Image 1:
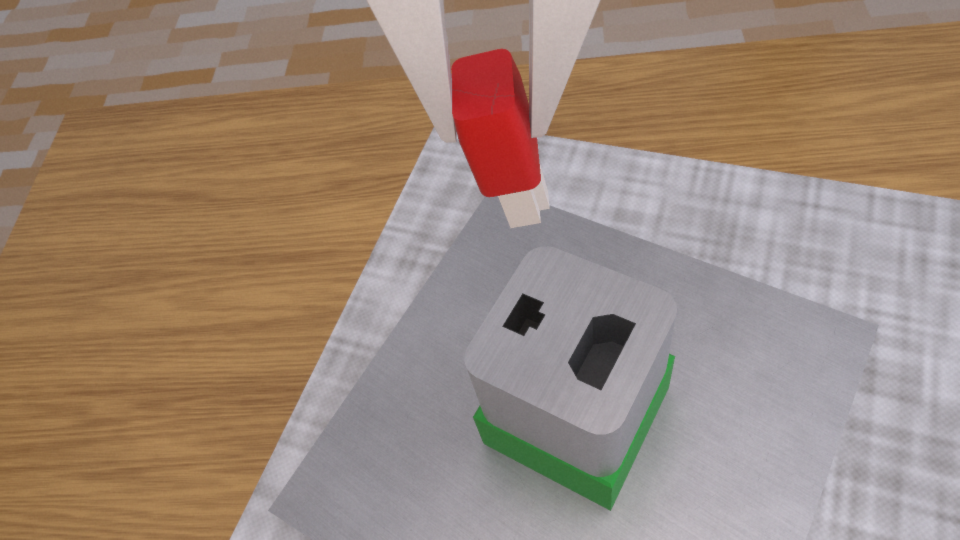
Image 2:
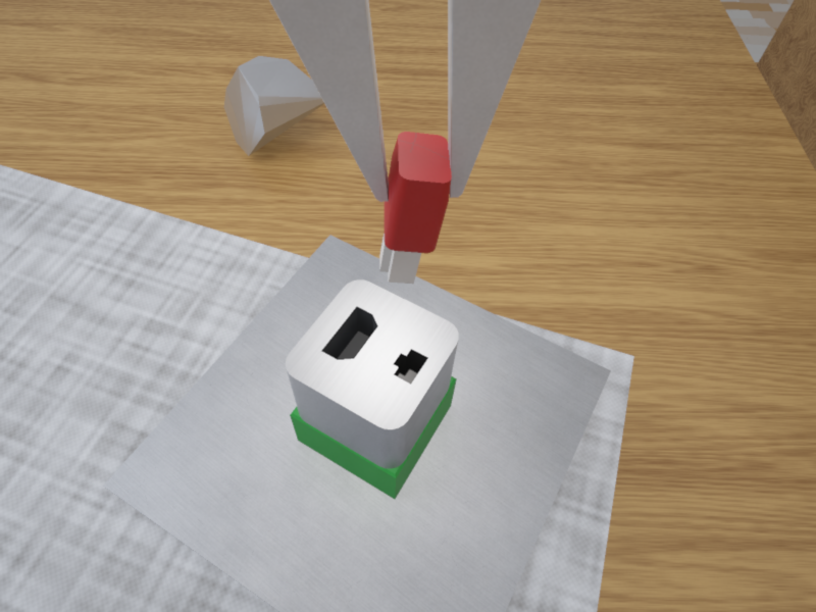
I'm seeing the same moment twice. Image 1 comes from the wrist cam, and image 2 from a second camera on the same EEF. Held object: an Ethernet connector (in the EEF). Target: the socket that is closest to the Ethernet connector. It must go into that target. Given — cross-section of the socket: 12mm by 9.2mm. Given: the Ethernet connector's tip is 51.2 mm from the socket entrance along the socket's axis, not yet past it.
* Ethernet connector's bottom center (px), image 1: (524, 204)
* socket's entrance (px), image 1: (523, 314)
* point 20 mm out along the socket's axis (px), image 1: (516, 276)
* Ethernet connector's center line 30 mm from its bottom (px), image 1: (491, 109)
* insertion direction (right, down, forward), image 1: [0.14, 0.54, 0.83]
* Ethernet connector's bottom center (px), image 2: (400, 266)
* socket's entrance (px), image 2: (411, 366)
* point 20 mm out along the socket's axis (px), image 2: (413, 334)
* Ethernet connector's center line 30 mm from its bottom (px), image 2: (419, 180)
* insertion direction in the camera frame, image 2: [-0.03, 0.57, 0.82]
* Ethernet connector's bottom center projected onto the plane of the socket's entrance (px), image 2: (397, 362)
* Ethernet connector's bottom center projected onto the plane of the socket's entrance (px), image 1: (540, 317)
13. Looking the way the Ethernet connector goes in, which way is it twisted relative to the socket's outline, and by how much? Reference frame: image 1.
Counterclockwise, 32°
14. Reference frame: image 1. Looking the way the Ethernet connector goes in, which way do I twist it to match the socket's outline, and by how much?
Clockwise, 32°
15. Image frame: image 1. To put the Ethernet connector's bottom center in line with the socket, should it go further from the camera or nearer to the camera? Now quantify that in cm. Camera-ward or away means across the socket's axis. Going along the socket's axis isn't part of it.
further, 0.19 cm
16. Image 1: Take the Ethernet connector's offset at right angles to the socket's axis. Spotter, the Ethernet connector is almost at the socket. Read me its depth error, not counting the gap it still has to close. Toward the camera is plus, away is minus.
+1.9 mm
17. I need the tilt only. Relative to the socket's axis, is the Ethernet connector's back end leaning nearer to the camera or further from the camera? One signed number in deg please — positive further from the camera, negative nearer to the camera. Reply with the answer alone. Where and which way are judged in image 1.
-1
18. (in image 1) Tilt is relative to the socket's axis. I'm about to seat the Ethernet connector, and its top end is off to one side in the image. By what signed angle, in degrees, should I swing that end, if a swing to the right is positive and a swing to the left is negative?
7°
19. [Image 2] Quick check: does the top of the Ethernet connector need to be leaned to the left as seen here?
Yes.
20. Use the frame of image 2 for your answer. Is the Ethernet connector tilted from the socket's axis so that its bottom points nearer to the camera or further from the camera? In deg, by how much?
nearer, 2°
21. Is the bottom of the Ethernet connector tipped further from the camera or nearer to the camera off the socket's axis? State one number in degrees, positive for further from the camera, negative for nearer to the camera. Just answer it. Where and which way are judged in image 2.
-2
